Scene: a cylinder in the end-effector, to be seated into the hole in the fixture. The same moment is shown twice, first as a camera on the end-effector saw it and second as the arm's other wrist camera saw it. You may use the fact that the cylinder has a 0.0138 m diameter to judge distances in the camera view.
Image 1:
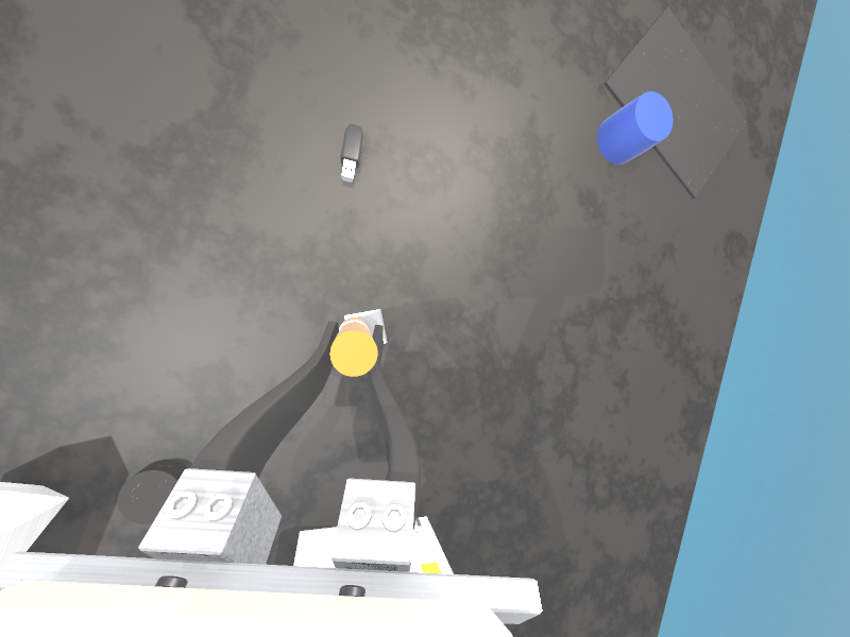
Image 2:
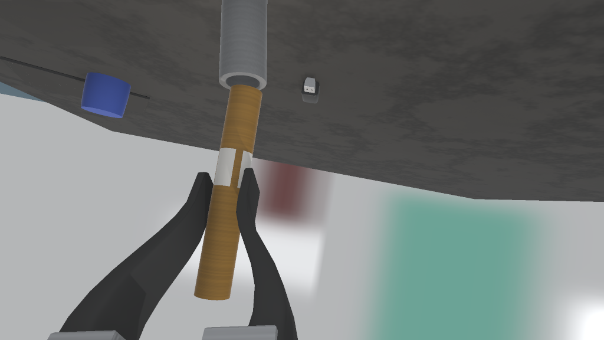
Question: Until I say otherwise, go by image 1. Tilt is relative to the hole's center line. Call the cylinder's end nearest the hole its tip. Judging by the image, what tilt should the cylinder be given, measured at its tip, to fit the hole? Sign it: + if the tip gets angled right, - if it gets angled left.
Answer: 8°
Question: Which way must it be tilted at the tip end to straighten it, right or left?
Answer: right
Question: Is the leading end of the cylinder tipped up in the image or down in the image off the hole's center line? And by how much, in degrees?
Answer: up, 1°
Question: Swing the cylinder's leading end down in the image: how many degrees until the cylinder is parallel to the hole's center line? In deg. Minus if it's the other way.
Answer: 1
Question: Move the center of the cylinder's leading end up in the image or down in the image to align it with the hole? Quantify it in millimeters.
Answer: down, 3.1 mm
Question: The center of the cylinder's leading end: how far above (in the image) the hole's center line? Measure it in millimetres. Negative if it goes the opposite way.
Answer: 3.1
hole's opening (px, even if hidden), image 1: [356, 334]
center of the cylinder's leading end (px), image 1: [354, 329]
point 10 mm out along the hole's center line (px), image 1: [353, 336]
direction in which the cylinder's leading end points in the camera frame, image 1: [-0.22, -0.06, 0.97]
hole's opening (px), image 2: [242, 82]
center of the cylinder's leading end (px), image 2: [246, 91]
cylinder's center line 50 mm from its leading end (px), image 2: [227, 206]
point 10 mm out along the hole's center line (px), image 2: [242, 105]
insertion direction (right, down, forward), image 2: [-0.01, -0.99, 0.17]
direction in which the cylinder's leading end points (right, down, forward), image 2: [0.13, -0.98, 0.17]
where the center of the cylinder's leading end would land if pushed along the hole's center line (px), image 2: [246, 85]
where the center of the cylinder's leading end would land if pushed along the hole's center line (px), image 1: [355, 329]
